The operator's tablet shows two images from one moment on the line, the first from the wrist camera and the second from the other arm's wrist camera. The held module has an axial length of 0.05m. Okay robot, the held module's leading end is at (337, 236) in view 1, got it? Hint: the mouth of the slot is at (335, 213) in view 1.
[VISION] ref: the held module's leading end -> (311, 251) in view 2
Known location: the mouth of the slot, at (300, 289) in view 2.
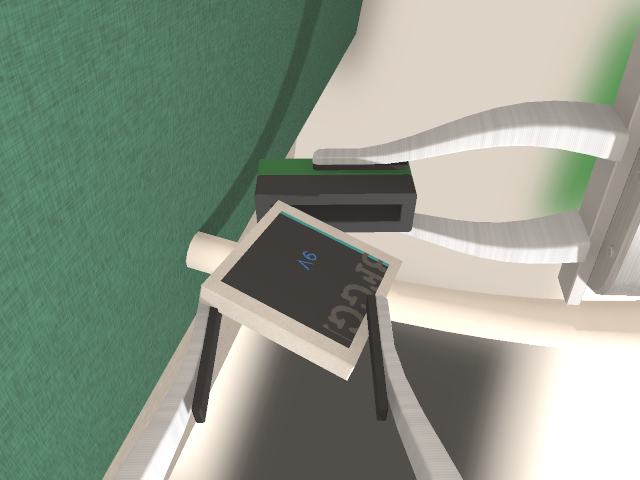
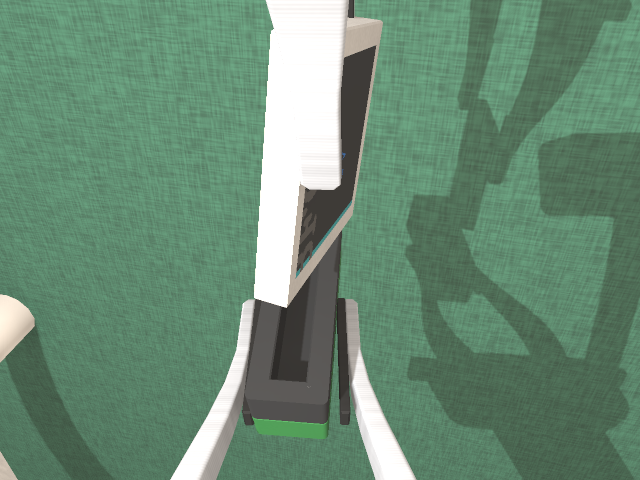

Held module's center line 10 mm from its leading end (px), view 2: (315, 212)
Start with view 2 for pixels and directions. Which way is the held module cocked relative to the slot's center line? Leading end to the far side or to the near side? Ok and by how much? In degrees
22° to the near side
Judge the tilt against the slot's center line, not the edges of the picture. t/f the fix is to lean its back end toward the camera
true
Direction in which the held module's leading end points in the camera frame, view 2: [-0.11, 0.88, 0.47]
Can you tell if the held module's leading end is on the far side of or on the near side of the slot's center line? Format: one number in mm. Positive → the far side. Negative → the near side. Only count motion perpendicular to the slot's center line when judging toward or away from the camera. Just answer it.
-0.5
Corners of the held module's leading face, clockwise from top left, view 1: (279, 200), (401, 260), (395, 272), (276, 213)
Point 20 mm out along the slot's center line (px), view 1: (337, 250)
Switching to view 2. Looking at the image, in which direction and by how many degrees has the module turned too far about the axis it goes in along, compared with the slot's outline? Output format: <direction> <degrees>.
clockwise 15
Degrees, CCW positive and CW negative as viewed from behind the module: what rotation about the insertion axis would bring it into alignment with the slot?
15°
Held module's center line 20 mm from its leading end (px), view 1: (314, 270)
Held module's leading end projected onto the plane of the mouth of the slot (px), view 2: (313, 290)
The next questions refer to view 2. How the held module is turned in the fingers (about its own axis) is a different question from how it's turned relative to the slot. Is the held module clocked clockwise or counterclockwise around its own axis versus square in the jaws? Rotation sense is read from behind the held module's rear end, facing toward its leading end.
Clockwise
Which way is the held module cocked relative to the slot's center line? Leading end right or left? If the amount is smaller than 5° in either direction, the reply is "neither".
Left
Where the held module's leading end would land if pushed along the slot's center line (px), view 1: (335, 206)
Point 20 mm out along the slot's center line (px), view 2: (295, 241)
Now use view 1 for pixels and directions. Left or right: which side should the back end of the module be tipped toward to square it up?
Right
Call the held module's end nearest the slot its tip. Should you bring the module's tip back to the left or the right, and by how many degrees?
The left, 23°
